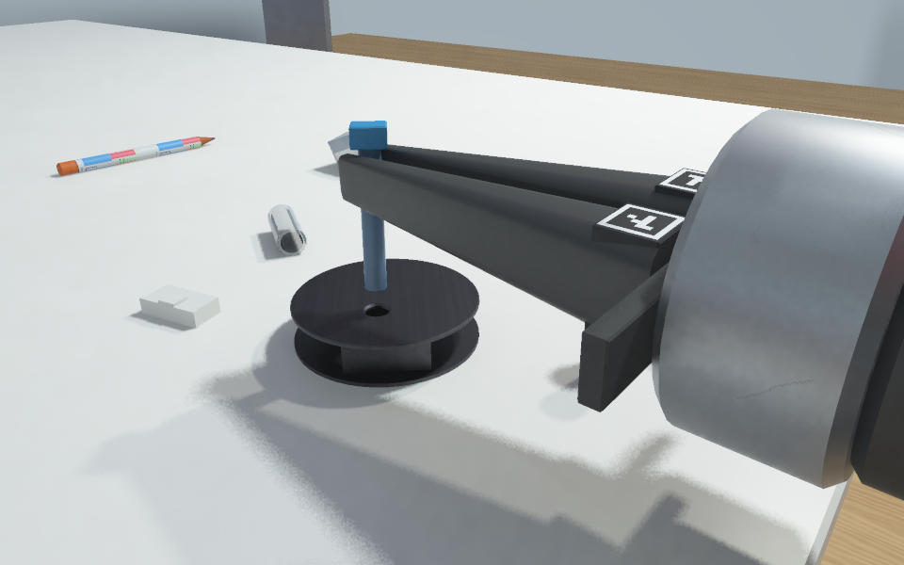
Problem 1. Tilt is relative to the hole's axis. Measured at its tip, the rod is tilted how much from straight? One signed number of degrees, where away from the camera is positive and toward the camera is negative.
-4°
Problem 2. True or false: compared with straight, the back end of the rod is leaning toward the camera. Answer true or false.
false
